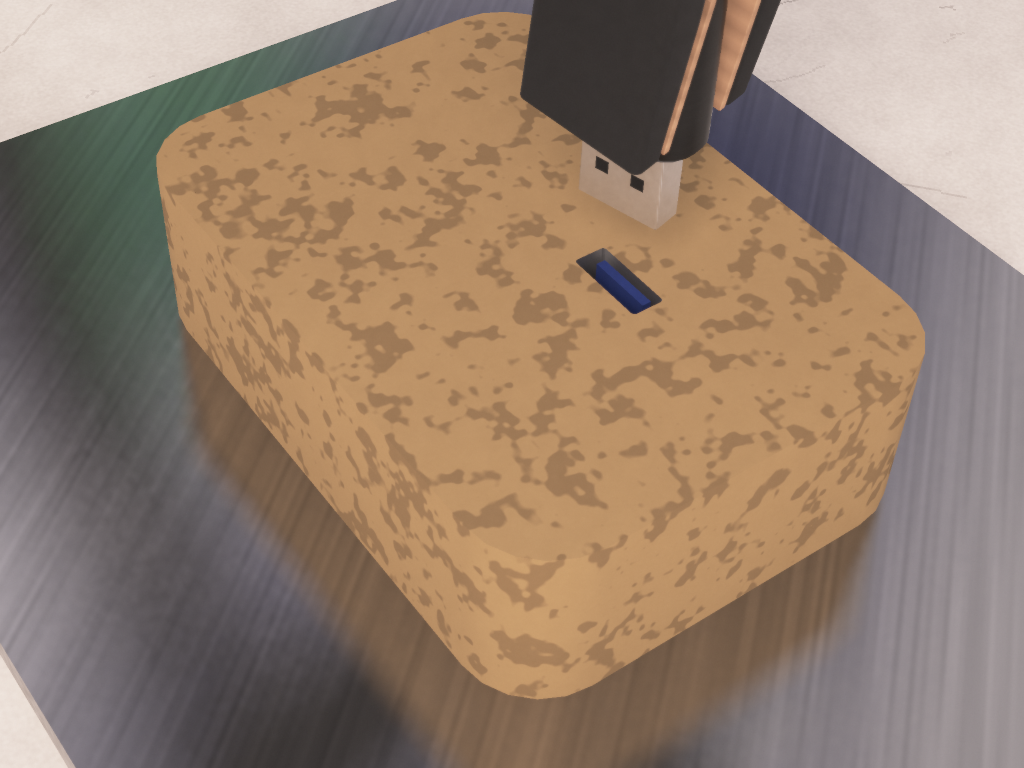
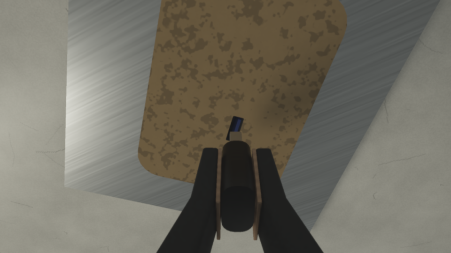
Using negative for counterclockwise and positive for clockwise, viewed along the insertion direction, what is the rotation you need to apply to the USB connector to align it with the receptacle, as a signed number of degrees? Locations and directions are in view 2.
+15°
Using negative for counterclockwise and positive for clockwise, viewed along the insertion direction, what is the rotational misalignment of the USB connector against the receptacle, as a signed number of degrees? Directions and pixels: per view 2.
-15°
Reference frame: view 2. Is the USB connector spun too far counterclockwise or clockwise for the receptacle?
Counterclockwise
